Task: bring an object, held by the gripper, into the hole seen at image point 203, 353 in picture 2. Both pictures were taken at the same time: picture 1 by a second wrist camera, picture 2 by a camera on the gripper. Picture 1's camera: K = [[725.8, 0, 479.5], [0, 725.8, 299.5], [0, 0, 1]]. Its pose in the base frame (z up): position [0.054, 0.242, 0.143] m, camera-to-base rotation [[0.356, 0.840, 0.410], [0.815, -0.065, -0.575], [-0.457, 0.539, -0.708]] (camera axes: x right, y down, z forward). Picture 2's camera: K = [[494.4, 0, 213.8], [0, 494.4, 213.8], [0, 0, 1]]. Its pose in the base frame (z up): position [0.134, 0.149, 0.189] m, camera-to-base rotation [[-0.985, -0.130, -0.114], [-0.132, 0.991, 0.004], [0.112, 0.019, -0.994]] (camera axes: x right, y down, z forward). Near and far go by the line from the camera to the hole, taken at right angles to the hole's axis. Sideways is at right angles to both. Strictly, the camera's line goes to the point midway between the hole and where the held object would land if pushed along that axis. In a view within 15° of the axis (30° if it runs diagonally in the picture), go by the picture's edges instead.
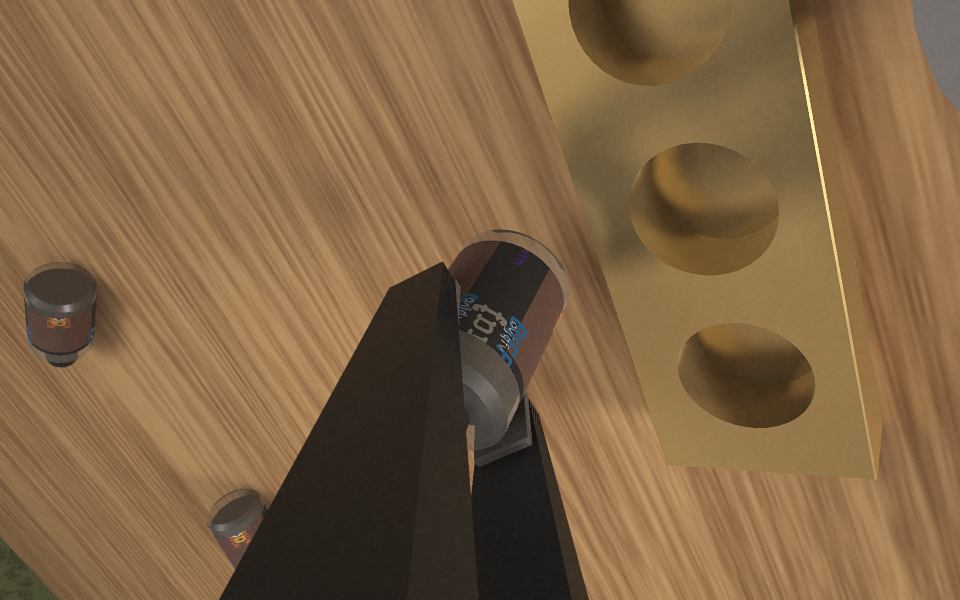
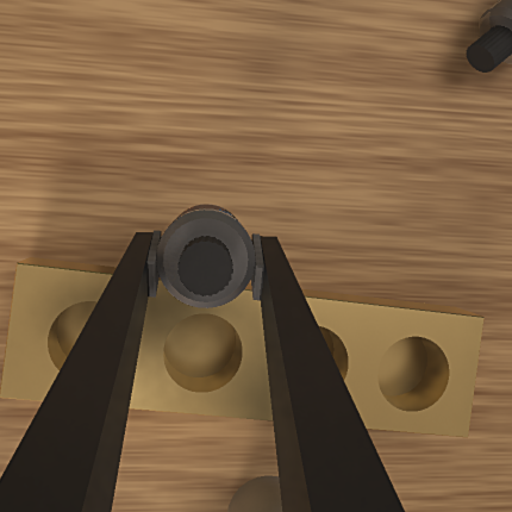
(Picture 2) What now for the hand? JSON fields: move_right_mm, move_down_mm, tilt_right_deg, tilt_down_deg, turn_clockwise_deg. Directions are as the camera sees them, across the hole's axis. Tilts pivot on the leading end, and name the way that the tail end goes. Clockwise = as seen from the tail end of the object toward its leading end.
{"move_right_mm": -0.4, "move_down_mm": 39.6, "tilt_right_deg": 6, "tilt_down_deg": -2, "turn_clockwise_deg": 0}

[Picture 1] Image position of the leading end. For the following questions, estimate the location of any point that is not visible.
(515, 273)

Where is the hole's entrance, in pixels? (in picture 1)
(700, 212)

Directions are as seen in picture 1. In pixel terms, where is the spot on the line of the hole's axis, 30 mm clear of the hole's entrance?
(655, 297)

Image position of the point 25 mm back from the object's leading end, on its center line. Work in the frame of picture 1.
(471, 350)

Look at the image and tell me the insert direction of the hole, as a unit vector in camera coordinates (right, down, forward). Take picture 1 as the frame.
[0.46, -0.54, 0.71]

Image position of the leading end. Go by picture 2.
(206, 241)

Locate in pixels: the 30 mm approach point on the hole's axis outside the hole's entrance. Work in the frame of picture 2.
(212, 384)

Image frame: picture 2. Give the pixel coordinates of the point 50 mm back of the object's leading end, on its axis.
(205, 266)

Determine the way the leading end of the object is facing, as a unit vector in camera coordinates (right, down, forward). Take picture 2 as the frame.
[-0.01, -0.06, 1.00]

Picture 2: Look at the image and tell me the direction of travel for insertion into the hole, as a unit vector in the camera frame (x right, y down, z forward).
[-0.11, -0.02, 0.99]

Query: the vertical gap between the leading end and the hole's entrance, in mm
7.9 mm

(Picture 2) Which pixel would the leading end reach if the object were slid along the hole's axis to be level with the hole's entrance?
(204, 239)

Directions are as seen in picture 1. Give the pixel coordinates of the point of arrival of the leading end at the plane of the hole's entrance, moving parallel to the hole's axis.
(530, 255)

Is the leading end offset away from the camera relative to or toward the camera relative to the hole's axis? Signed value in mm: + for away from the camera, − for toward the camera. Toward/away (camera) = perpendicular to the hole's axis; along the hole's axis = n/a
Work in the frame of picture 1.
32.0

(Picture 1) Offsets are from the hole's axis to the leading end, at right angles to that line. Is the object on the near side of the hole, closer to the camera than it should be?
No
